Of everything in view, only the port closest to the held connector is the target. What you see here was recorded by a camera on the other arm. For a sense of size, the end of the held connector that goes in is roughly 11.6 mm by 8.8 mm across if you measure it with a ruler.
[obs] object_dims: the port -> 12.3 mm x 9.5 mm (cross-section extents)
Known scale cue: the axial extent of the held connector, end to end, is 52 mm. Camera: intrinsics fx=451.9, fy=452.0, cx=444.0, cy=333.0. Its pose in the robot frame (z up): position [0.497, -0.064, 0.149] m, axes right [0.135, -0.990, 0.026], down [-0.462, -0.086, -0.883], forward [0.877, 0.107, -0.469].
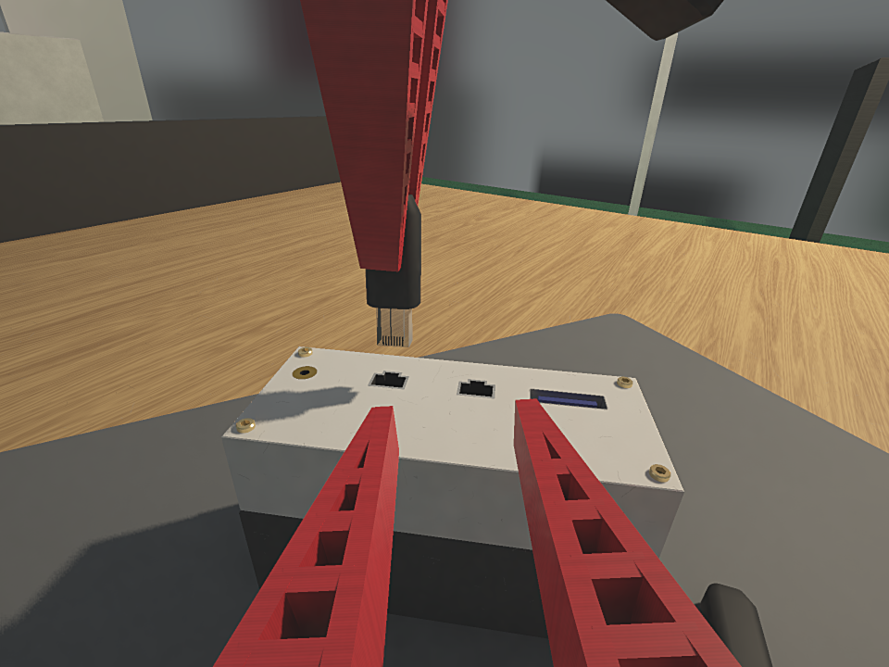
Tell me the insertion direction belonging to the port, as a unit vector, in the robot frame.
[0.00, 0.00, -1.00]

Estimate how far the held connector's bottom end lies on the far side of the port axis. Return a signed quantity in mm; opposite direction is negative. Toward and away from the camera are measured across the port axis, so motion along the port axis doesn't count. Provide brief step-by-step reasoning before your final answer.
Tip at [395, 343], port at [388, 381]
Gap along the axis ≈ 17.6 mm
Pushed straight in, it lands at [396, 383]
Its miss has a component of 3.3 px nearer to the camera
Scale that way ≈ 1.47 px/mm
Offset = 3.3 / 1.47 = 2.2 mm
=> -2.2

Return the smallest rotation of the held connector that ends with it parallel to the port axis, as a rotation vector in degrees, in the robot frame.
[2, -8, 0]

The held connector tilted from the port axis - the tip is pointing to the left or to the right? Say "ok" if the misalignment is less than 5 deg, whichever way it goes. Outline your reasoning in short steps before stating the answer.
Tip at [395, 343]
20 mm back along its center line: [393, 290]
If it were straight, that would be at [393, 292]
The difference has a component of 0.6 px to the right
At about 2.91 px/mm, that's 0.6 / 2.91 = 0.2 mm
Its back end leans asin(0.2 / 20) = 1° that way, so its tip points to the left
=> ok

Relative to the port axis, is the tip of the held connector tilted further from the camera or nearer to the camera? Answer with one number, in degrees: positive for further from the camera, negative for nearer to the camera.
-9

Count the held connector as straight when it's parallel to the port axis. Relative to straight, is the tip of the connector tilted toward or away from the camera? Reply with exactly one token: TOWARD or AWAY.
TOWARD

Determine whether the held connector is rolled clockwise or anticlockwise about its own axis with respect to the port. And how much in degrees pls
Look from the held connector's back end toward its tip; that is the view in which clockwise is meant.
1 deg anticlockwise
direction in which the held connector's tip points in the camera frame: [-0.02, 0.94, 0.33]
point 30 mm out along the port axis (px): [386, 310]
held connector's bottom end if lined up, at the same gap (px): [387, 341]
